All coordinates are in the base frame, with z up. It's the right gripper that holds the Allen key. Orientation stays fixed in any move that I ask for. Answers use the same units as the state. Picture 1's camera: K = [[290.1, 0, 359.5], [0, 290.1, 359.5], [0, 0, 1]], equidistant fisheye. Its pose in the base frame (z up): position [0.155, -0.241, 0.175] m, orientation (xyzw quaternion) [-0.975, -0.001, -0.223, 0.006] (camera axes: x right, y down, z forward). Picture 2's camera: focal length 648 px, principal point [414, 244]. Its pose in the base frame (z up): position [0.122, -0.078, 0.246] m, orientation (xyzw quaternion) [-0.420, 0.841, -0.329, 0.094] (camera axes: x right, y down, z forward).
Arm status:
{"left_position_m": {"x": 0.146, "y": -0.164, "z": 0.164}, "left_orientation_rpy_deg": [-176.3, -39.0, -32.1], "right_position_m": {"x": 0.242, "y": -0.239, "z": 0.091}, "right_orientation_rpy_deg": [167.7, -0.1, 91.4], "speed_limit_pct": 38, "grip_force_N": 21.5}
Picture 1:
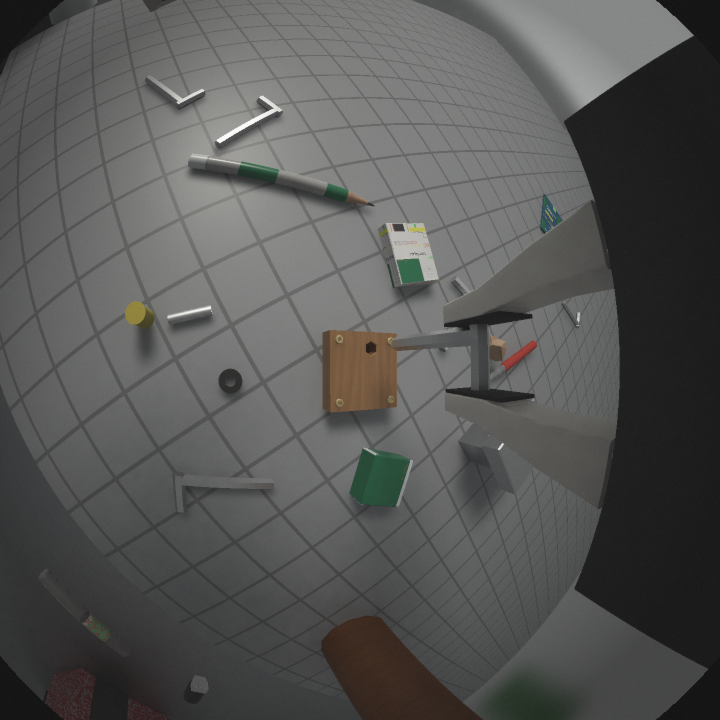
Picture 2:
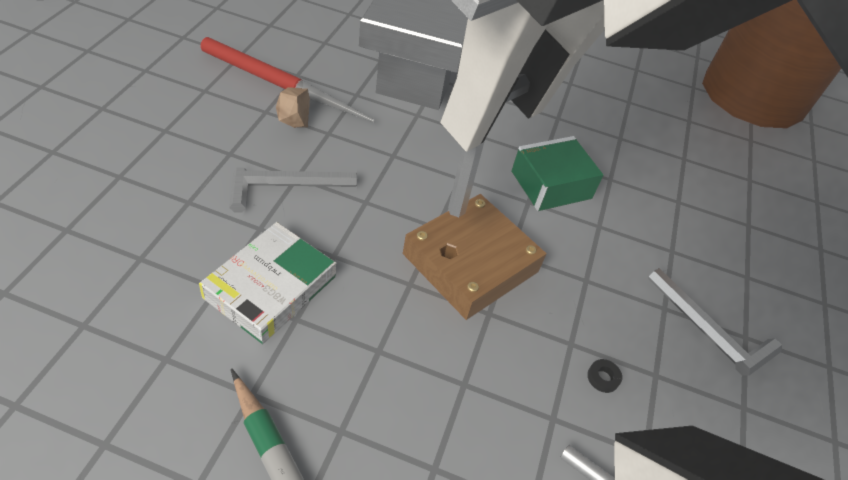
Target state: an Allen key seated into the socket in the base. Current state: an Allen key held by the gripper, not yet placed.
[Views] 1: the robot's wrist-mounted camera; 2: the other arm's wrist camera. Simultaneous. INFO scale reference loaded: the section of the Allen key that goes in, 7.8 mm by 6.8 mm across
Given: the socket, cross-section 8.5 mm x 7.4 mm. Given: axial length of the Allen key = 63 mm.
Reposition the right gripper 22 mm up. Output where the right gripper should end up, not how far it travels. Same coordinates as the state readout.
{"x": 0.242, "y": -0.239, "z": 0.113}

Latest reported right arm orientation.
[167.7, -0.1, 91.4]
